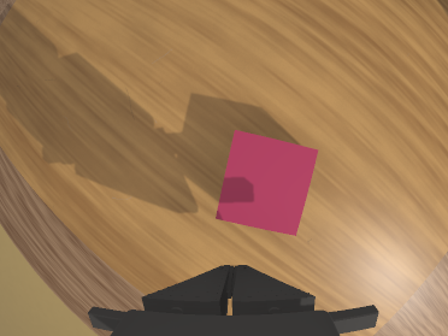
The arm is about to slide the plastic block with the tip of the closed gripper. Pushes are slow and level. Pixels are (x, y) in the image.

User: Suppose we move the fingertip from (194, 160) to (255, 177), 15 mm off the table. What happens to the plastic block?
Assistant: It slides along with almost no turn.
